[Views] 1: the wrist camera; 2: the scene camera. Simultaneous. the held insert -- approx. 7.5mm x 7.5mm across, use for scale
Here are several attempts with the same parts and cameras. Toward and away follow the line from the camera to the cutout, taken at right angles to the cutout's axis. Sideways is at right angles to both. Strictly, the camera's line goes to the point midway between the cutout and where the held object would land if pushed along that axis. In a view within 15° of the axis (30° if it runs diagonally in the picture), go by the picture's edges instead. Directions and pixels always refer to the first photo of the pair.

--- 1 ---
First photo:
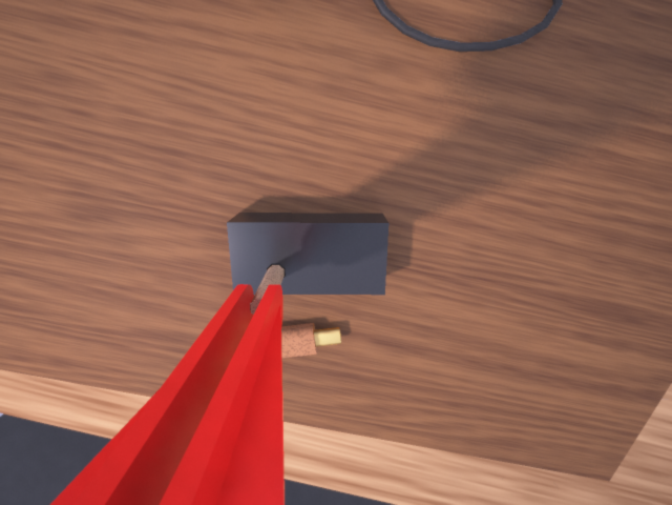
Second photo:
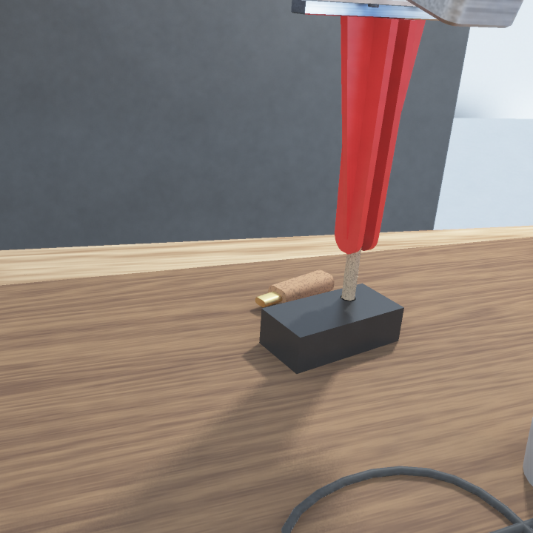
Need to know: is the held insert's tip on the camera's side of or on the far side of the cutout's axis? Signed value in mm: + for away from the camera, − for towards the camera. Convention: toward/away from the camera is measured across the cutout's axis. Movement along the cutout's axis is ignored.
0

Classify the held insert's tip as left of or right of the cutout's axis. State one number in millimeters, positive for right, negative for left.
0

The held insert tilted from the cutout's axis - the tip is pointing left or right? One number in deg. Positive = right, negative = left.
0.0

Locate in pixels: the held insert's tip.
[276, 272]

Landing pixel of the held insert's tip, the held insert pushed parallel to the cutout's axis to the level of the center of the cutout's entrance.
[276, 272]

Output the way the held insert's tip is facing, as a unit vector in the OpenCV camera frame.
[0.00, -0.31, 0.95]

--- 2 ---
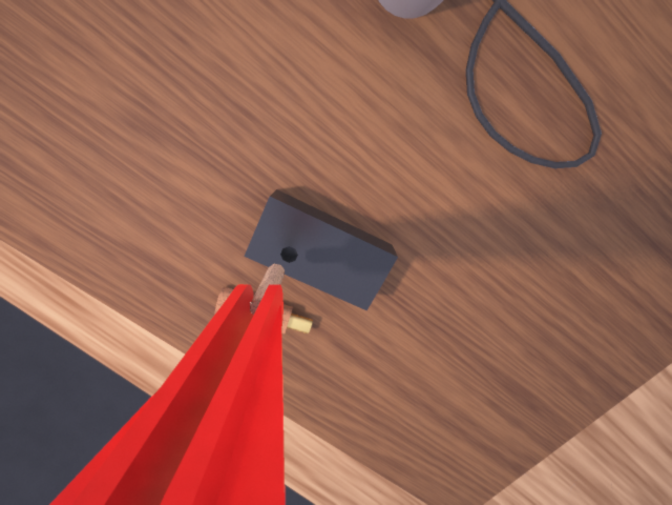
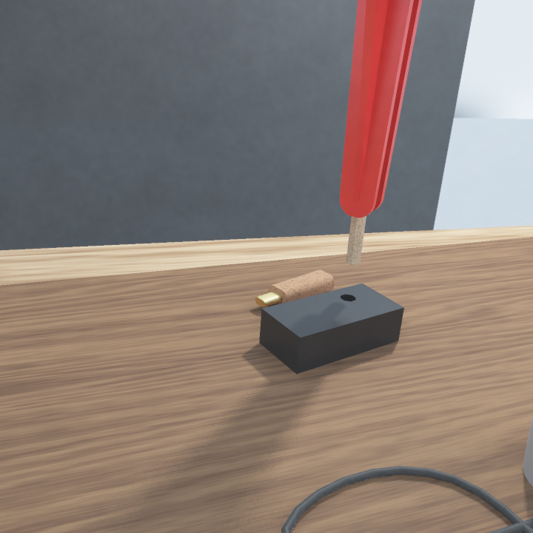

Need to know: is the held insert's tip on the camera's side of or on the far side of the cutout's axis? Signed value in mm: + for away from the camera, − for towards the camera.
2

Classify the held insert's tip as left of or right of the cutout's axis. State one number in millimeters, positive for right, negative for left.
-3

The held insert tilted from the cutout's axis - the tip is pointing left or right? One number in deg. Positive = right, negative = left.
0.0

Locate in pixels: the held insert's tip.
[276, 271]

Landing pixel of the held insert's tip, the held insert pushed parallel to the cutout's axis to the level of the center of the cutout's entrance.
[283, 256]

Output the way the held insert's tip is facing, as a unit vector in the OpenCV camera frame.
[0.01, -0.33, 0.95]

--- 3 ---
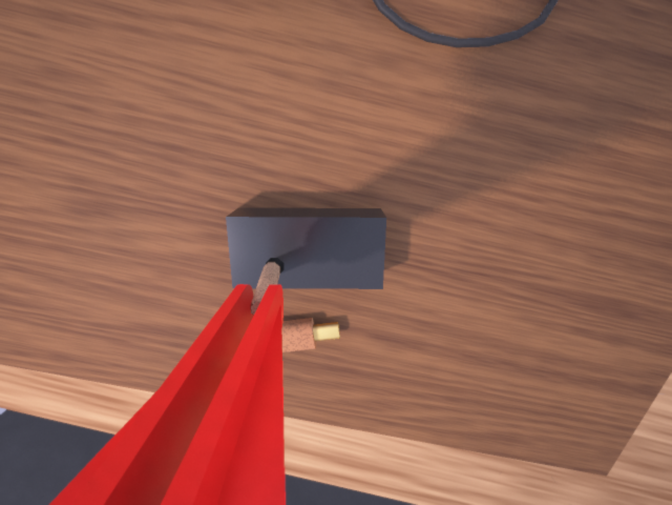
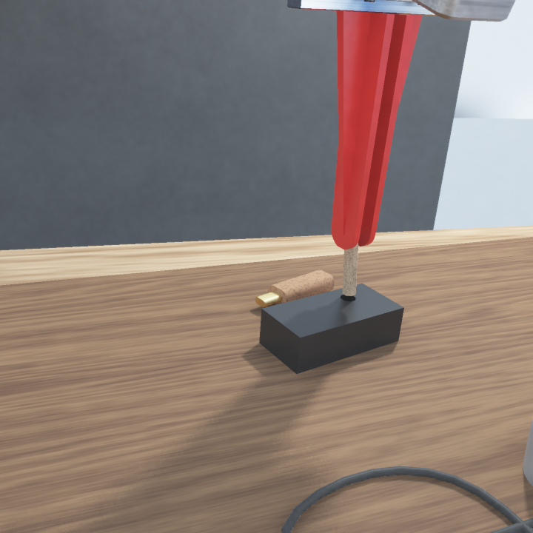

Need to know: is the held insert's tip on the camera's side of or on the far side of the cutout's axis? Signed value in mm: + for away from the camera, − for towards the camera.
1

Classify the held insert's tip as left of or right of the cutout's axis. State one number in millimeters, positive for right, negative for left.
-1

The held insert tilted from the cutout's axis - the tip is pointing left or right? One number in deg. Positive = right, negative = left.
-4.2

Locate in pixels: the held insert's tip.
[271, 269]

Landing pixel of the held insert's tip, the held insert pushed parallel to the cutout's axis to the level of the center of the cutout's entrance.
[272, 268]

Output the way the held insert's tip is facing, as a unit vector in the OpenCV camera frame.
[-0.06, -0.36, 0.93]
